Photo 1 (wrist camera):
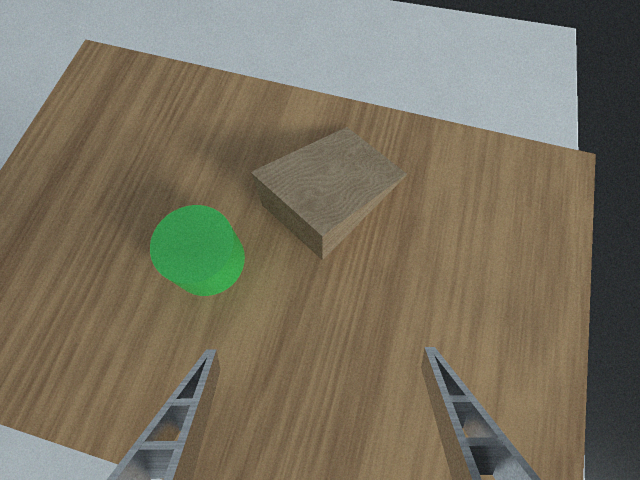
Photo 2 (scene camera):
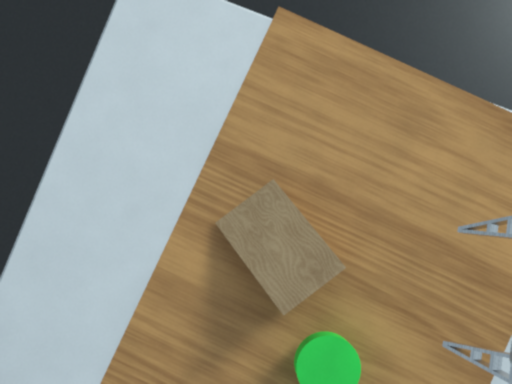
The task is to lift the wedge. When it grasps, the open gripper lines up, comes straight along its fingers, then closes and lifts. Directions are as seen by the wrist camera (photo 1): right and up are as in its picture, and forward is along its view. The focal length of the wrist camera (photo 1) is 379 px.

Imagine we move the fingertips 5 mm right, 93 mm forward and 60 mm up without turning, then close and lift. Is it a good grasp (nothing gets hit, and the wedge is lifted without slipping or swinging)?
No.

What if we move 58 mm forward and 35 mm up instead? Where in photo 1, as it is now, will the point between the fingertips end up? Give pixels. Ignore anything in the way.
(320, 252)

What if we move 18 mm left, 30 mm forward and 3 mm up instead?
(279, 330)

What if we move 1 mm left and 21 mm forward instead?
(318, 342)

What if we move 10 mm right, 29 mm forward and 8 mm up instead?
(343, 319)
